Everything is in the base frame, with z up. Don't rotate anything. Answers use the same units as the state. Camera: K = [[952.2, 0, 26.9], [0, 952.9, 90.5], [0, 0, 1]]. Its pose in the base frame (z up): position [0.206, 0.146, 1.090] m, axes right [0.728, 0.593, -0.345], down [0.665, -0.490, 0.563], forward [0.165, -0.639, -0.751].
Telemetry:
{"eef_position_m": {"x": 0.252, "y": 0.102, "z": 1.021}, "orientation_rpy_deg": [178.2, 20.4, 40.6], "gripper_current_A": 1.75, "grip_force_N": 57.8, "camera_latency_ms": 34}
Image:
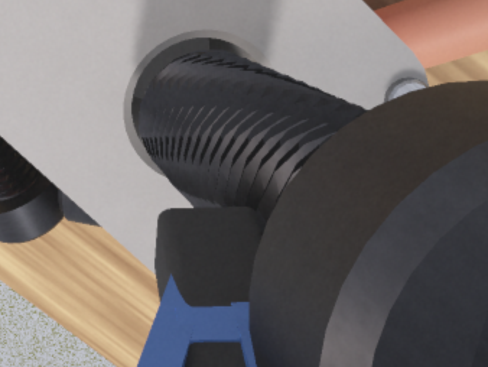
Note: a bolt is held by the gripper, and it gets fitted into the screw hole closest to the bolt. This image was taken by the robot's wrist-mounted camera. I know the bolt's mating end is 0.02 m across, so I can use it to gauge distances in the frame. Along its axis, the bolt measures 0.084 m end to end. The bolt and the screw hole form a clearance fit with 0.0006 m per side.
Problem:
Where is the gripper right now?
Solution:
{"x": 0.252, "y": 0.102, "z": 1.021}
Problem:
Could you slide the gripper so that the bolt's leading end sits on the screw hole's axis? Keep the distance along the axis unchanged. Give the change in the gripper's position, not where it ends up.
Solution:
{"x": 0.001, "y": 0.000, "z": 0.000}
